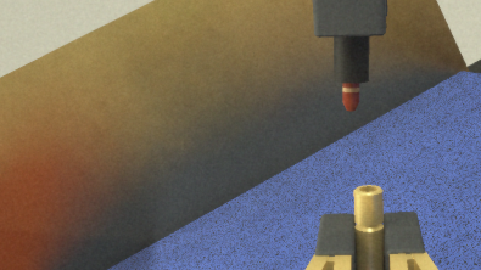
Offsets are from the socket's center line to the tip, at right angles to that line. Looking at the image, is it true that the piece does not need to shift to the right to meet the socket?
No

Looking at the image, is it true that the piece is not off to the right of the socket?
Yes

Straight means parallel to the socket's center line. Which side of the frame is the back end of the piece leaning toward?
Right
